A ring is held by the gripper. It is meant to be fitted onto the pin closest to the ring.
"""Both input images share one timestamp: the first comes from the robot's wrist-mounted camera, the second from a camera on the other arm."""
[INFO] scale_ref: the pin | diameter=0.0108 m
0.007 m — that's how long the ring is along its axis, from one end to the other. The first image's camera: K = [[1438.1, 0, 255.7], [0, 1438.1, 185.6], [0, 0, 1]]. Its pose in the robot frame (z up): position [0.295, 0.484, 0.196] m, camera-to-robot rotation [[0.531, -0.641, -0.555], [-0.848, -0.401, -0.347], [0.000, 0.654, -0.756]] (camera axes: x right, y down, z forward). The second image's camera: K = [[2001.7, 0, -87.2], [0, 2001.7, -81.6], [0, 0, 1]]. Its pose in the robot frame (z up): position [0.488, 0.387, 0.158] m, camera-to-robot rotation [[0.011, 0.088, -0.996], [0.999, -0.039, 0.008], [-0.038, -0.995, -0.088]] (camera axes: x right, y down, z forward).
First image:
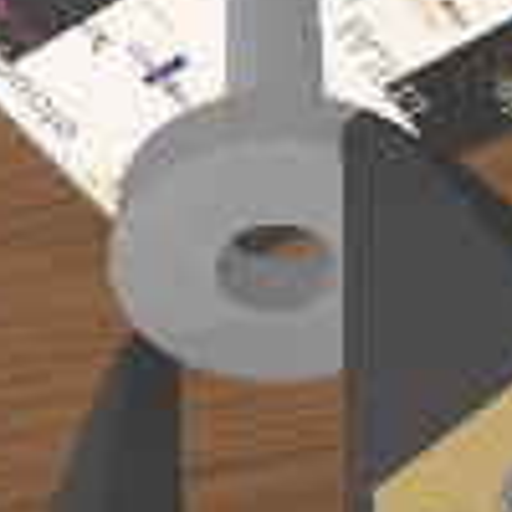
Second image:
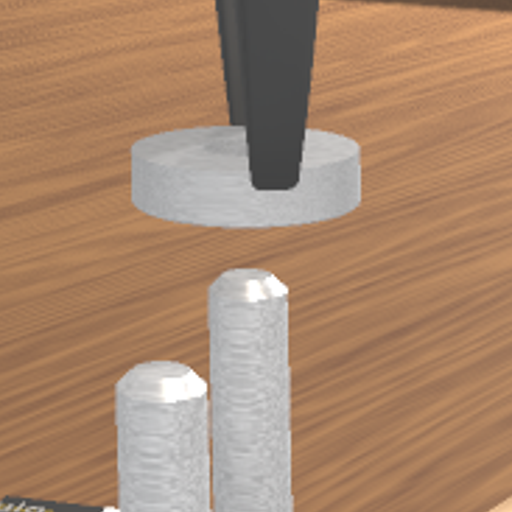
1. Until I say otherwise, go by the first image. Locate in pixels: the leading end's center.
(276, 216)

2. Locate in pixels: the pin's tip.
(275, 147)

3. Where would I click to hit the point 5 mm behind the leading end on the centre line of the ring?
(276, 251)

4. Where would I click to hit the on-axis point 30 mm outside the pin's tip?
(278, 369)

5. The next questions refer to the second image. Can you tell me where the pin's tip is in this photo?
(247, 275)

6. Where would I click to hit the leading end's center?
(245, 200)

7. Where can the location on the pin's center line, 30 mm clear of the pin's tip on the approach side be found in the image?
(242, 59)

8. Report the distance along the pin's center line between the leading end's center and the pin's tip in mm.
10.4 mm

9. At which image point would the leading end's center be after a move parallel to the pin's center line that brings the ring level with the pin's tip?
(247, 275)

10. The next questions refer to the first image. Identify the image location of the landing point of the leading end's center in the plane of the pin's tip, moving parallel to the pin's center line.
(275, 147)

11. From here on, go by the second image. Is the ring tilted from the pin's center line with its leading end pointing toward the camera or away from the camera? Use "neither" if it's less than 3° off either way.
neither

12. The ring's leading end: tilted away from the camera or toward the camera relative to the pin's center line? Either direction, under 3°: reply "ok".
ok

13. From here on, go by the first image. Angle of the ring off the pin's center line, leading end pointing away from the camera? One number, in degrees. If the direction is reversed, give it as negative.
0
